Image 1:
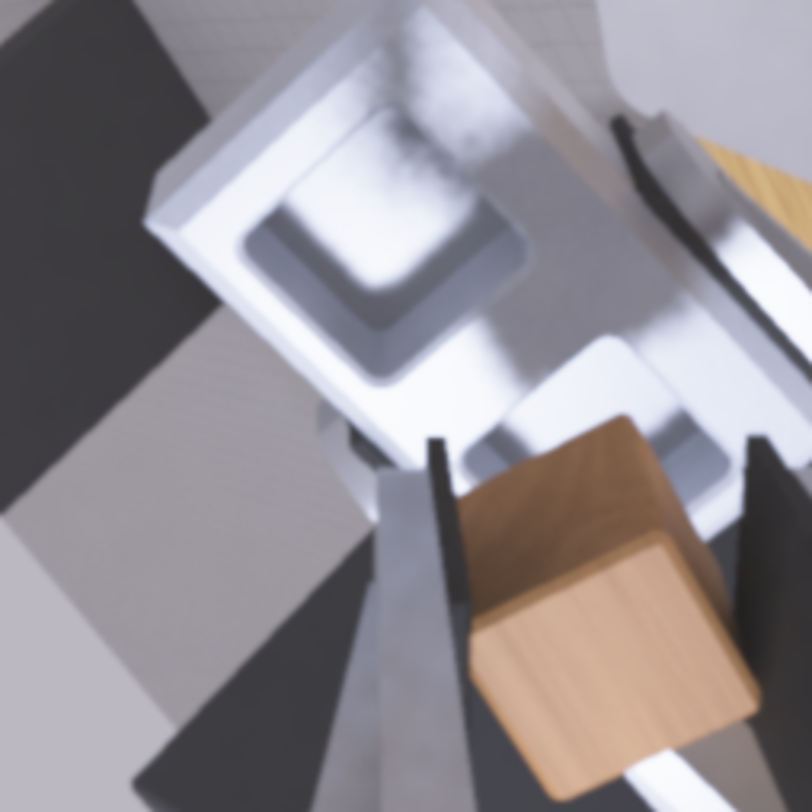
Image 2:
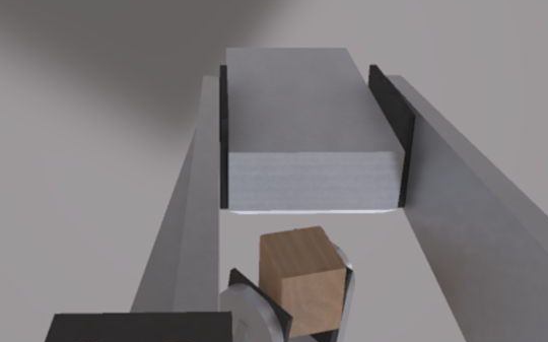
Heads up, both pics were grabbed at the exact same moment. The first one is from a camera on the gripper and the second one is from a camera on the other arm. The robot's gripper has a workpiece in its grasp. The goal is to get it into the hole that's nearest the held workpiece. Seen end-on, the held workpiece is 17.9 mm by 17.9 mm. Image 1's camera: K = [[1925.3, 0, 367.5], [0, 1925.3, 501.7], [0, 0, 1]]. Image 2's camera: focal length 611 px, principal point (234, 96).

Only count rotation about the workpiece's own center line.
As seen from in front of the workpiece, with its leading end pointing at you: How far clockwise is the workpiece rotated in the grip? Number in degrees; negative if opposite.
30
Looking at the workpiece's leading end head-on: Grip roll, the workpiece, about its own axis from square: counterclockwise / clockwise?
Clockwise
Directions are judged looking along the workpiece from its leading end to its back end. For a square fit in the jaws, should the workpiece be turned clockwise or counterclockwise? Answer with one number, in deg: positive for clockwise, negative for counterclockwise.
-30
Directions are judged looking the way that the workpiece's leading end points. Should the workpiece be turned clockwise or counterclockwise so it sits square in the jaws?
Clockwise
